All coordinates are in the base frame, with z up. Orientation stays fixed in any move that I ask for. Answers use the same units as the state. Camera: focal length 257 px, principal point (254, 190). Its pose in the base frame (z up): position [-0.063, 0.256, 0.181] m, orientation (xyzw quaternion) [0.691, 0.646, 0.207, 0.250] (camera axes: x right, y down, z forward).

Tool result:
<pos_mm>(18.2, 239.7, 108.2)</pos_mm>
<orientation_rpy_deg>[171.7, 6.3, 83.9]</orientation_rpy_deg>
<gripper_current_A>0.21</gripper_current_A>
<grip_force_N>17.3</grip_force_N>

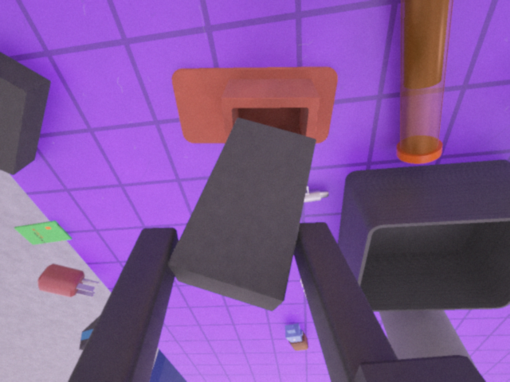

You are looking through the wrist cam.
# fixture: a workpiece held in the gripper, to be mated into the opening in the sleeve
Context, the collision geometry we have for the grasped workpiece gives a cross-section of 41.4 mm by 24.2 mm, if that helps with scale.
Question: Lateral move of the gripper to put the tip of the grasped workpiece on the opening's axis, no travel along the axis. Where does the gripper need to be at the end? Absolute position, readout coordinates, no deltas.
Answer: (15.8, 238.3, 108.2)
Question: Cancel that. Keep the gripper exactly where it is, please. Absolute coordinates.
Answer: (18.2, 239.7, 108.2)
